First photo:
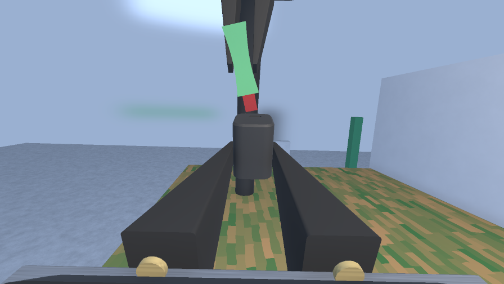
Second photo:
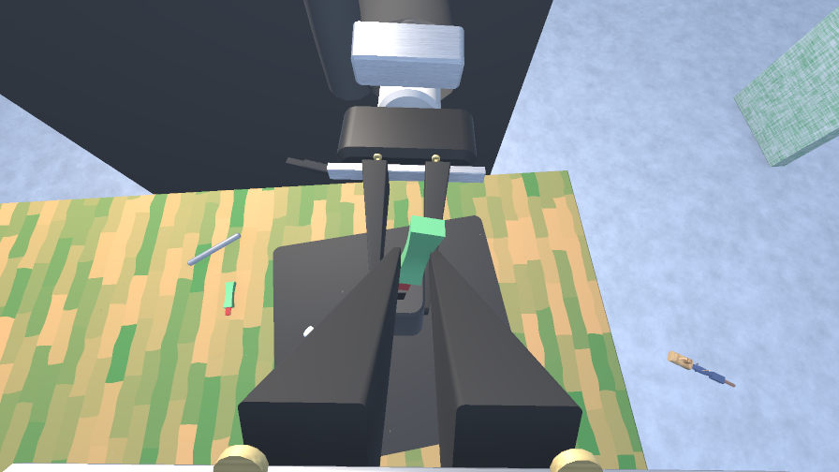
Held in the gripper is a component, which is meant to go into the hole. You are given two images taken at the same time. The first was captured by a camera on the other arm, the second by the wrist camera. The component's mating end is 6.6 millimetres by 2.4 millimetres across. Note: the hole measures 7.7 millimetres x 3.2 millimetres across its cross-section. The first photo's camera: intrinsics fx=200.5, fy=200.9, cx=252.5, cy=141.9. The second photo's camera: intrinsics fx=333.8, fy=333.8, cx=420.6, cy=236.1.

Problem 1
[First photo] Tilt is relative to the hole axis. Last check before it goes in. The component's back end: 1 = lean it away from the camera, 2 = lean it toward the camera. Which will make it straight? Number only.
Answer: 1
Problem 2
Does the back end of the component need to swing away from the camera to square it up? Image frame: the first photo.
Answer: Yes
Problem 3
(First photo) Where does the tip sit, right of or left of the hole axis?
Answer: Left
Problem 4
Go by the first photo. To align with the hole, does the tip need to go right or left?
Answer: Right
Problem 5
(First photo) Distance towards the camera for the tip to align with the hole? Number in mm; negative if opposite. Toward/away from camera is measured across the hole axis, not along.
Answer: -2.3
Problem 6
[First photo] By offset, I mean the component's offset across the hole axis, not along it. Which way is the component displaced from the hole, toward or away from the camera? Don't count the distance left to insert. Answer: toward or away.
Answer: toward
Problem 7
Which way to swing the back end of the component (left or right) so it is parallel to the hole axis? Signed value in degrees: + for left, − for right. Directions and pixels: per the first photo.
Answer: -12
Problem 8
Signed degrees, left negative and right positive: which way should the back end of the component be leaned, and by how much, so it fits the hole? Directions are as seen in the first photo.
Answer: +12°
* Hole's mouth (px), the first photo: [255, 116]
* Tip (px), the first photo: [251, 110]
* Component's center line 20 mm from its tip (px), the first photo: [244, 73]
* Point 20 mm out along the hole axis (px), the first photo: [256, 79]
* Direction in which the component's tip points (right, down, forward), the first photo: [0.19, 0.89, 0.41]
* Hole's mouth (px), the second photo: [397, 296]
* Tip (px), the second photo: [402, 287]
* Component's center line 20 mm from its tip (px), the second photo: [412, 262]
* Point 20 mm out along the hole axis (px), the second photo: [395, 275]
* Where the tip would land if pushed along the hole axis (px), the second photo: [402, 291]
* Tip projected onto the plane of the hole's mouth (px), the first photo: [251, 117]
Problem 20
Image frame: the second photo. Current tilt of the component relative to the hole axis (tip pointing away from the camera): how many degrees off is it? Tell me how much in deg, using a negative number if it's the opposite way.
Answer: -4
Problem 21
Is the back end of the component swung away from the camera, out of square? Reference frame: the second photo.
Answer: Yes
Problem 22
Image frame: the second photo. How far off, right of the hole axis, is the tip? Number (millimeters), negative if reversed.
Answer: 2.3
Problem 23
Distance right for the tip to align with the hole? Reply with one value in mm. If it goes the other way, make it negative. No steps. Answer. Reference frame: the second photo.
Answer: -2.3
